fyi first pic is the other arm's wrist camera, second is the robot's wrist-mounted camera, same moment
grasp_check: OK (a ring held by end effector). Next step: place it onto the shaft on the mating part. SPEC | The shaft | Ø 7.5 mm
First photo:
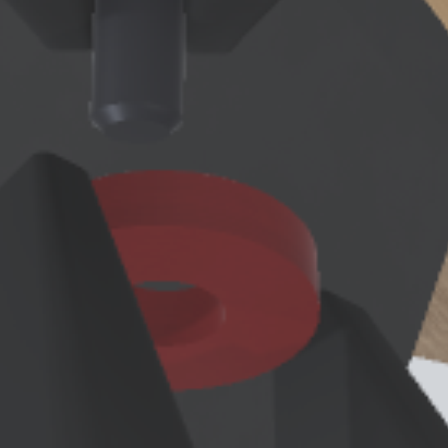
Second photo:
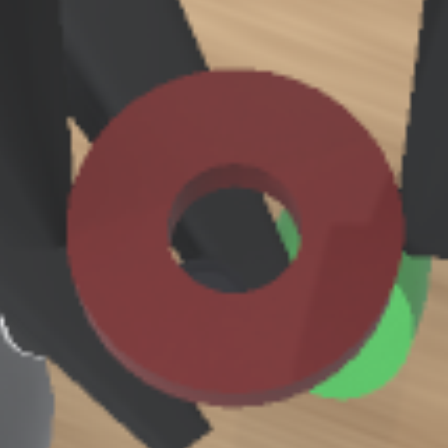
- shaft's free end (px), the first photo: (136, 131)
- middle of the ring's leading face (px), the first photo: (164, 258)
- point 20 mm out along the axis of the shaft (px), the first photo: (131, 380)
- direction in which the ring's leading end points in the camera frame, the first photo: [0.04, -0.78, 0.62]
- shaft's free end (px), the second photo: (206, 307)
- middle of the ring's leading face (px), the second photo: (235, 249)
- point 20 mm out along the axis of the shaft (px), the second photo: (259, 303)
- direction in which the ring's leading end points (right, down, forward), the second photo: [0.03, 0.19, 0.98]
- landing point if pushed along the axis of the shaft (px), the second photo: (206, 255)
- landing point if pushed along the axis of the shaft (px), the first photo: (166, 118)
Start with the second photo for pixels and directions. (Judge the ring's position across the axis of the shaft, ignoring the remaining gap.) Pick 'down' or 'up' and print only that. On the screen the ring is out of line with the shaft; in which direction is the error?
up
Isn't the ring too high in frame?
Yes
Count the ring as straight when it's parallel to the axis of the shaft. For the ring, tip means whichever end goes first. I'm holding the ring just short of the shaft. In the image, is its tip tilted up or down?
Down
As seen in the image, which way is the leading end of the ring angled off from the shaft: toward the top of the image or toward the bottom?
bottom
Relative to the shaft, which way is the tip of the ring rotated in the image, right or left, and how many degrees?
Right, 11.1 degrees
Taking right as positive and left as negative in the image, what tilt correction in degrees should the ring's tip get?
-11.1°
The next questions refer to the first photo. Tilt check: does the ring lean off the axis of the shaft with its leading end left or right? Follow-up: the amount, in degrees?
right, 0.5°
